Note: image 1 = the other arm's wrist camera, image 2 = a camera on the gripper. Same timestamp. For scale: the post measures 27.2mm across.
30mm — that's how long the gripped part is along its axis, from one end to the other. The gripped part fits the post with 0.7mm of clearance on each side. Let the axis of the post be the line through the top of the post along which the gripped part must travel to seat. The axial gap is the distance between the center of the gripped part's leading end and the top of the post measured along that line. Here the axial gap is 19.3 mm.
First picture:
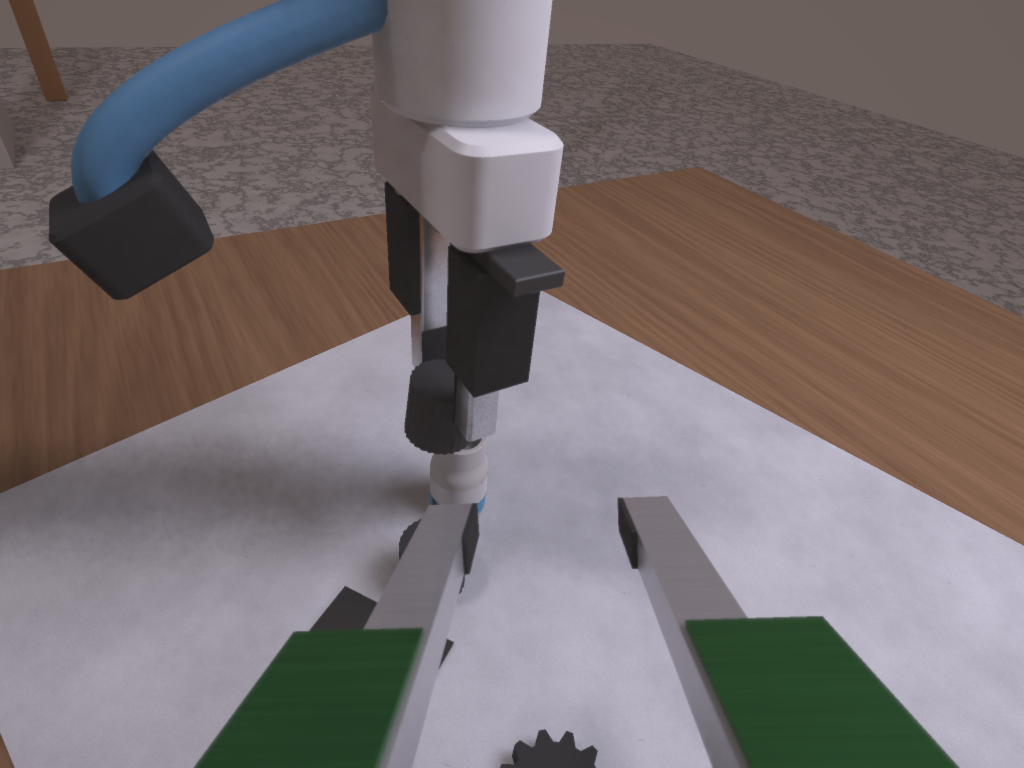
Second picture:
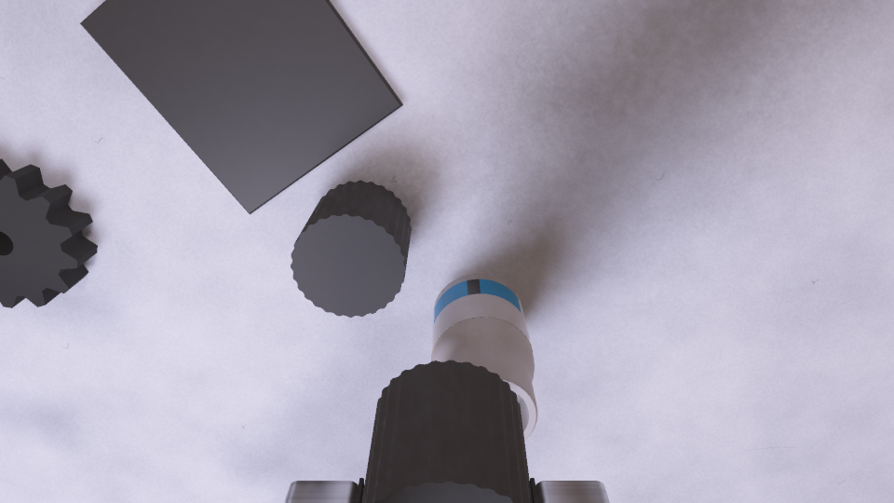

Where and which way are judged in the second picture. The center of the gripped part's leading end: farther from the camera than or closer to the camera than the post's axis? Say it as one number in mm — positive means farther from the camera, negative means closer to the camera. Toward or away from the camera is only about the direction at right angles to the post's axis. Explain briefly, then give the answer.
The second picture: leading end at (448, 414), post at (487, 417)
The first picture: leading end at (438, 430), post at (460, 435)
Let g be the gap along the axis, d the offset away from the second picture's camera, and s the offset to the right in the second picture
s ≈ -9.5 mm
In the second picture it looks -1.4 mm out along the axis: 0.65 g + 0.76 d + 0.03 s = -1.4
In the first picture it looks -10.4 mm across the axis (right is positive): 0.85 d - 0.52 s = -10.4
Solving: g = 19.4 mm, d = -18.0 mm
Answer: -18.0
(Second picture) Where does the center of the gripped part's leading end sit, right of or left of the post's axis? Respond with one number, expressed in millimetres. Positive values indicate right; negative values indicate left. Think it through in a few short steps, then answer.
Leading end at (448, 414), post at (487, 417)
Gap along the axis ≈ 19.3 mm
Pushed straight on, it lands at (448, 363)
Its miss has a component of 36.3 px left
Scale that way ≈ 3.82 px/mm
Offset = 36.3 / 3.82 = 9.5 mm
Answer: -9.5
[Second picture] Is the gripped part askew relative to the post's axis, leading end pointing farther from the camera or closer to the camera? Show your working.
If it were straight, the gripped part would be seen about 40° from end-on
It's seen about 47° from end-on
Its tail end leans 47 - 40 = 7° farther from the camera, so its leading end points closer to the camera
Answer: Closer
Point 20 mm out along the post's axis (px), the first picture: (462, 406)
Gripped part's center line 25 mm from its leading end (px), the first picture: (445, 389)
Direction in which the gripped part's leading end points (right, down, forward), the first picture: [-0.20, 0.79, 0.58]
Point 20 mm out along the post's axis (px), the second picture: (492, 475)
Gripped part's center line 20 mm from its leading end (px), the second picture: (447, 491)
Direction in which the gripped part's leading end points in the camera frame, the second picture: [0.01, -0.52, 0.86]
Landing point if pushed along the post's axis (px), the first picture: (438, 459)
